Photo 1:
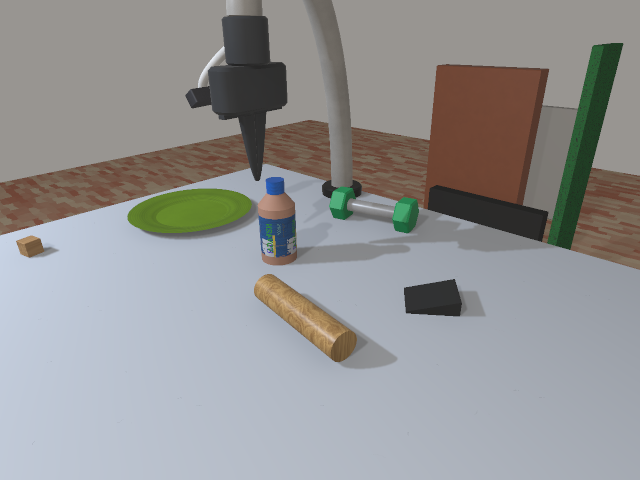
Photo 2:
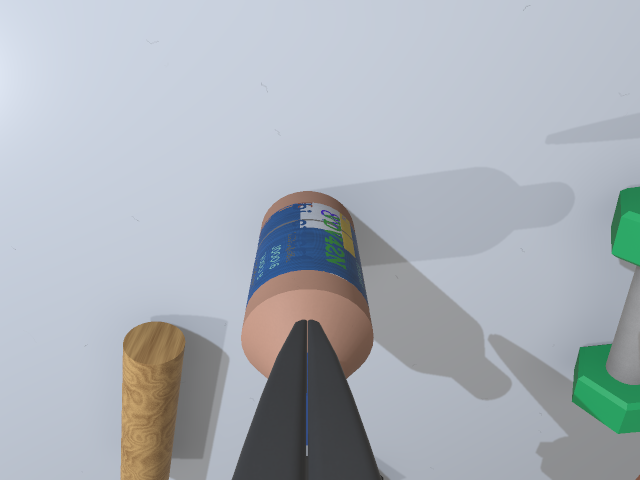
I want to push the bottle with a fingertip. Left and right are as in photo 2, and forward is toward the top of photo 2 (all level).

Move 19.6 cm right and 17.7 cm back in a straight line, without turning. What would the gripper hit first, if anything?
Nothing
